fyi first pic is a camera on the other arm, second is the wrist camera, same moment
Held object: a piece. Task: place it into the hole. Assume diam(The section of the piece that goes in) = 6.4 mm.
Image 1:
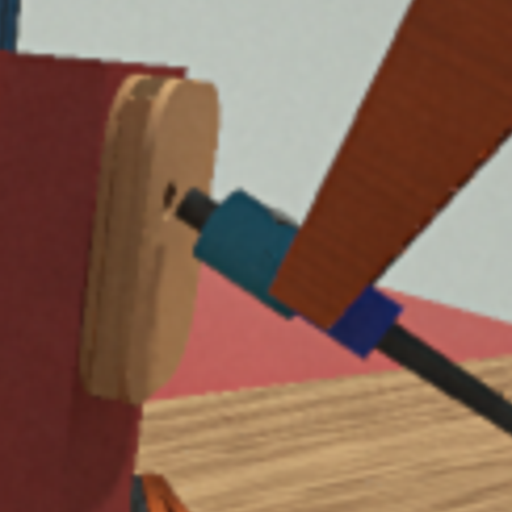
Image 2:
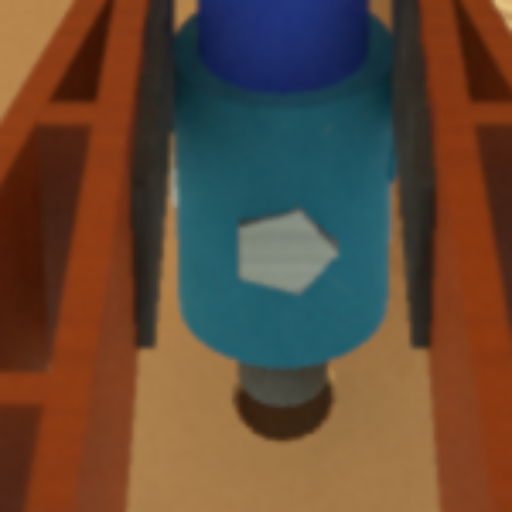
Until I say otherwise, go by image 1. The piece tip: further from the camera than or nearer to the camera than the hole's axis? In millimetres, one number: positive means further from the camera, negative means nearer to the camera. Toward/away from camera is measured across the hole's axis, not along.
-0.1
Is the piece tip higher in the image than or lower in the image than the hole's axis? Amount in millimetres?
higher, 0.2 mm
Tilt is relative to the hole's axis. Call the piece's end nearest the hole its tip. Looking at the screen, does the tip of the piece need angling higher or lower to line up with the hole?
Lower
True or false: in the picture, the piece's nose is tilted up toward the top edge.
True
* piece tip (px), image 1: x=185, y=201
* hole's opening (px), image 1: x=169, y=200
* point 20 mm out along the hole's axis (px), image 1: x=279, y=216
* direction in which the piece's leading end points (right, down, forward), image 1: [-0.76, -0.59, 0.27]
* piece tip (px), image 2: x=283, y=375
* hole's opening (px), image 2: x=284, y=391
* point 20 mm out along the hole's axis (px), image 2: x=264, y=258
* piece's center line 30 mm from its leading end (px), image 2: x=283, y=10
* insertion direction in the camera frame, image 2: [0.06, 0.66, 0.75]
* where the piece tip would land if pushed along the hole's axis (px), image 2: x=286, y=394
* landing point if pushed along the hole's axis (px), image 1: x=169, y=199
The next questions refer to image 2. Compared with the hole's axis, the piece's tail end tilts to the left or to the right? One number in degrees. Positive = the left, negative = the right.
-6.7
